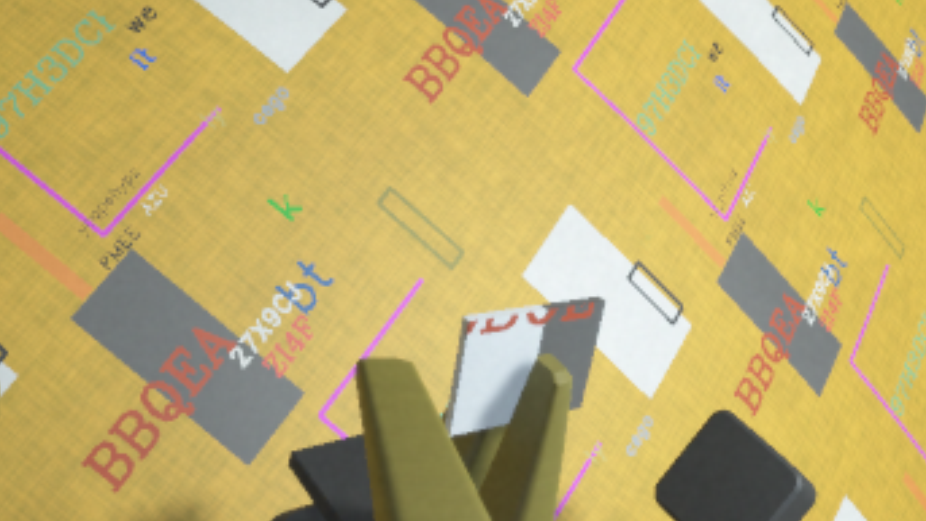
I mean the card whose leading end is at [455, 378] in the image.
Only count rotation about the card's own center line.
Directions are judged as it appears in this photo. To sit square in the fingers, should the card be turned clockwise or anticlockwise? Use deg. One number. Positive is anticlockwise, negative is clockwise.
-8
